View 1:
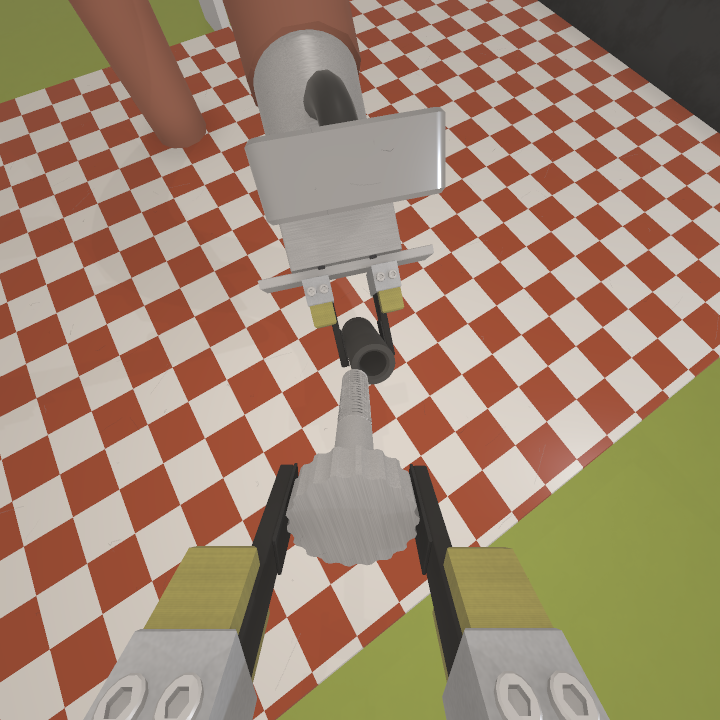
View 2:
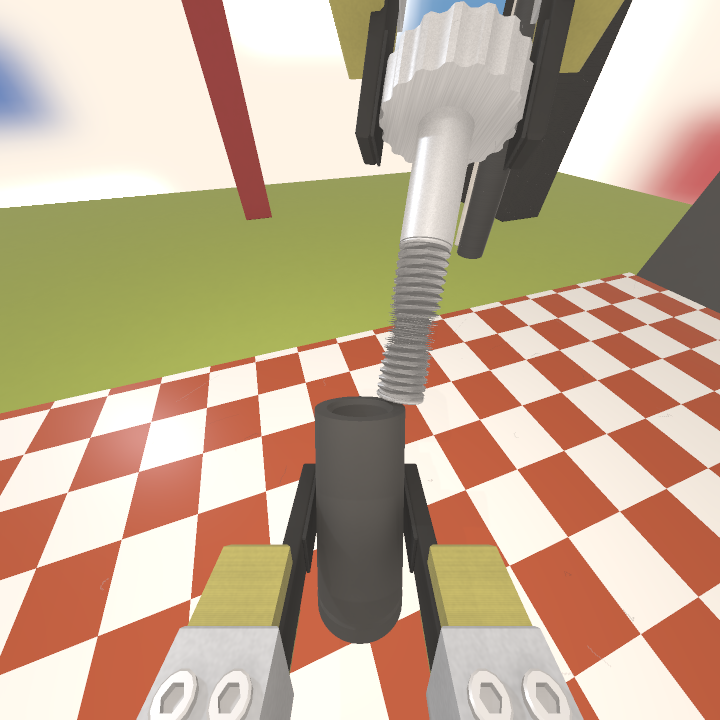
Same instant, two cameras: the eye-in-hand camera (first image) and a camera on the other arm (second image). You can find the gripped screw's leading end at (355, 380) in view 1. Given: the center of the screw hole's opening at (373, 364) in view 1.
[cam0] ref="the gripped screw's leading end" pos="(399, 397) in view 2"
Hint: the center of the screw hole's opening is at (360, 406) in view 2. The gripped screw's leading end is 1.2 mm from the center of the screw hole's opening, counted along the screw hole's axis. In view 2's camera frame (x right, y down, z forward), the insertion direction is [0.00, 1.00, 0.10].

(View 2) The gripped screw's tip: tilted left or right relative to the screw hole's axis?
Left

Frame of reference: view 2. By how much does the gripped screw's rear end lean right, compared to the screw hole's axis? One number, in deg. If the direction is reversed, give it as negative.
8.4

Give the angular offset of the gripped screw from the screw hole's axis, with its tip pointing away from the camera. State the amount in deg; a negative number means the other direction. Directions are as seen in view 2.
1.9

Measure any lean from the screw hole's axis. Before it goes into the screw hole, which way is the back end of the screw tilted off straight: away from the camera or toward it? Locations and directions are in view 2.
The back end is tilted 1.9° toward the camera.

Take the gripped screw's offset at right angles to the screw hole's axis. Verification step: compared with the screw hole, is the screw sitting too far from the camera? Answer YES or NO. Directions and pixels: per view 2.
YES

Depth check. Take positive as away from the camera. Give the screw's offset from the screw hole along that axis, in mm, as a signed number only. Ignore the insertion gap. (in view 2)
+8
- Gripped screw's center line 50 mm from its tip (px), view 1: (354, 433)
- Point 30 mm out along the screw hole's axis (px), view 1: (386, 389)
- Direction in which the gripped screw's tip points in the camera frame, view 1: [-0.01, -0.39, 0.92]
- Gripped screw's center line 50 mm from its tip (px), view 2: (426, 237)
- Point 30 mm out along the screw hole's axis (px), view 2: (360, 305)
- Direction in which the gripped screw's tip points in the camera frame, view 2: [-0.14, 0.98, 0.14]
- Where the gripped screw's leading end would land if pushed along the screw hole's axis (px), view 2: (399, 401)
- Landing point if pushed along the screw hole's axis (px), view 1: (354, 379)
